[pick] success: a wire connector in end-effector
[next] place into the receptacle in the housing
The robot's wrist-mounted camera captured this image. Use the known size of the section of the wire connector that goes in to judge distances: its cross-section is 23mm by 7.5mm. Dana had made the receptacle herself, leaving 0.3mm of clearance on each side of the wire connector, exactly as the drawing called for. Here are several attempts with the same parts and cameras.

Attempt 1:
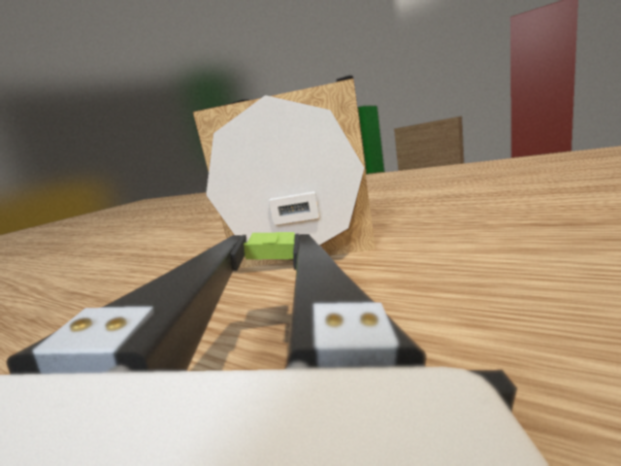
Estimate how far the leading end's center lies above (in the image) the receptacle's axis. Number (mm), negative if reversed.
-2.7
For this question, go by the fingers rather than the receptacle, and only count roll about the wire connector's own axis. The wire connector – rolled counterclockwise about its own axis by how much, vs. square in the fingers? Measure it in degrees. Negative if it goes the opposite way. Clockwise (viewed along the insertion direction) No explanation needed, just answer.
0
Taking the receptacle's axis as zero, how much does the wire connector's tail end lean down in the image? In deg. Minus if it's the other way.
2
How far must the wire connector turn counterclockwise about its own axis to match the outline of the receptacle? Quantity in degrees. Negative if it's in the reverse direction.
9
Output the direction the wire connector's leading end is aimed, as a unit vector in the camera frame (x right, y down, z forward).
[-0.01, -0.31, 0.95]
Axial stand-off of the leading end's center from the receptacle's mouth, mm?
Hard to tell when looking along the axis: about 53 to 77 mm. A look from the side would help.

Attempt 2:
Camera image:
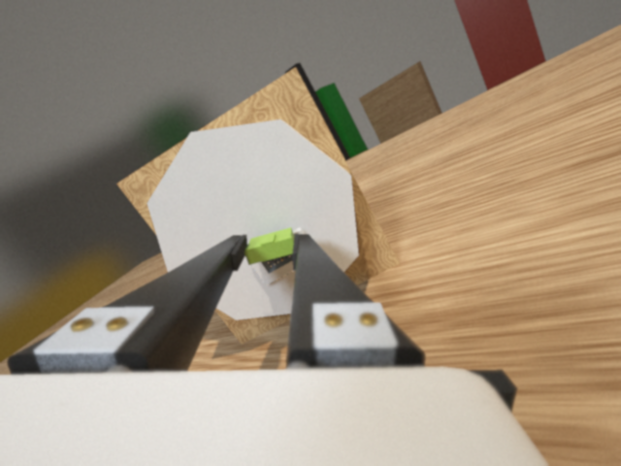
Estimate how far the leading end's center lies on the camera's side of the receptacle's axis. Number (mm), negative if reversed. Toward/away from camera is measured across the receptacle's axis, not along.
10.1
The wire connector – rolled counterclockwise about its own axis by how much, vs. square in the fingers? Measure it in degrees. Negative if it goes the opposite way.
15
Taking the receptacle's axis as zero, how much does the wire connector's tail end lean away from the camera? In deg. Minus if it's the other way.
-1
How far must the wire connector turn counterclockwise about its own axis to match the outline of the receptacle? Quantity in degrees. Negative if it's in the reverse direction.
15
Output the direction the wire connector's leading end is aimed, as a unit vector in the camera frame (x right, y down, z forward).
[-0.03, -0.30, 0.95]
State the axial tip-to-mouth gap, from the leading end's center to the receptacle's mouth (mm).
0.5

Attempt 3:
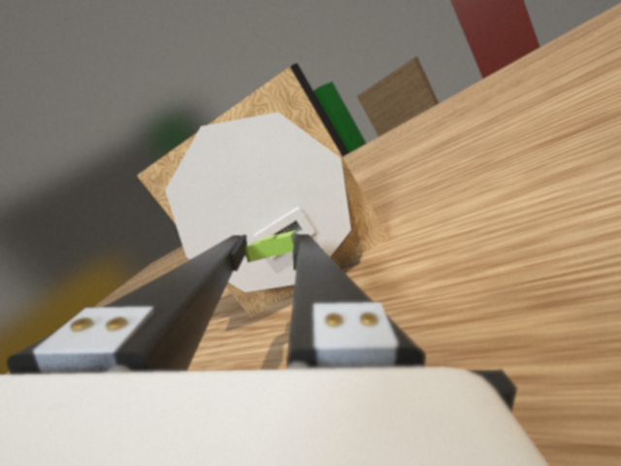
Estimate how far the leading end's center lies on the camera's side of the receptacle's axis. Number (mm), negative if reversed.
4.6
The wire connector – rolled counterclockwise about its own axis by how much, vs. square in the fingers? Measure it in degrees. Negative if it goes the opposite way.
14
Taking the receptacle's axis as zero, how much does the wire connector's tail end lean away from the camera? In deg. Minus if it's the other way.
-8
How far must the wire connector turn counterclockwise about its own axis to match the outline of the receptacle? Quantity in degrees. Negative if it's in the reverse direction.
17
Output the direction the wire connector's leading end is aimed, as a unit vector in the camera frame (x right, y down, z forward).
[0.10, -0.15, 0.98]
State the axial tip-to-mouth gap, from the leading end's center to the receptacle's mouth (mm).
28.9

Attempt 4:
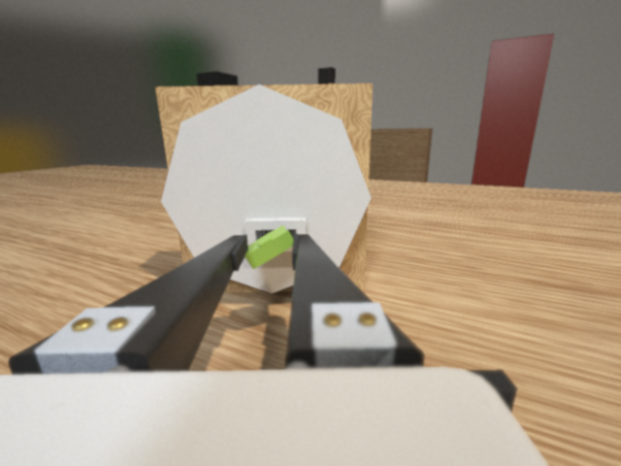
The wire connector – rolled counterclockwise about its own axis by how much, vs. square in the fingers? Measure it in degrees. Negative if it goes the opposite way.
28
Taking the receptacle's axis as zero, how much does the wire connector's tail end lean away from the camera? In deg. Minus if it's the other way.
-9
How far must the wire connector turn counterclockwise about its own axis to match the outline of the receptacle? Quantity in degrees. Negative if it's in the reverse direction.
-28
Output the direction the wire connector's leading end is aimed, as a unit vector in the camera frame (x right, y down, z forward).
[-0.18, -0.21, 0.96]
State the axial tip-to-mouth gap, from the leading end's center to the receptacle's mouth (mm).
10.2

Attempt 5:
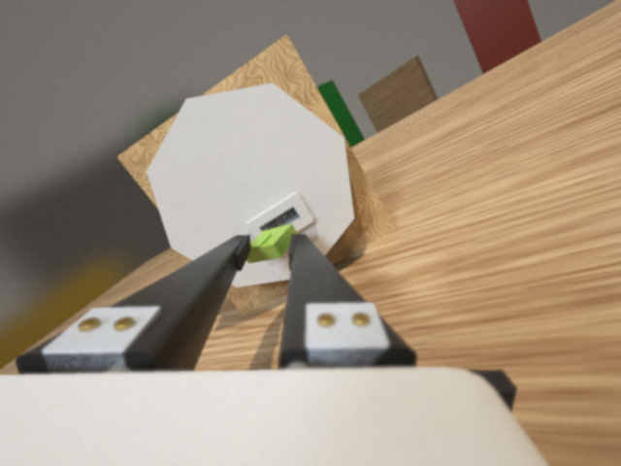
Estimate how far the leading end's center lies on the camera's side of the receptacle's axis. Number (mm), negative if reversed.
-1.9
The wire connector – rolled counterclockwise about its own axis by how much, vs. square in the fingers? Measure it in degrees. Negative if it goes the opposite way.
31
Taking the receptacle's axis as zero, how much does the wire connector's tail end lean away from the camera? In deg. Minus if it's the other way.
27
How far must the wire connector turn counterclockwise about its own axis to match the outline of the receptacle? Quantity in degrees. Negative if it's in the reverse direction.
5
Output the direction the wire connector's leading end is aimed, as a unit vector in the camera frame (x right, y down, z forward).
[0.45, -0.55, 0.70]
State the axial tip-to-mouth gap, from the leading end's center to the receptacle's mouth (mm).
11.8
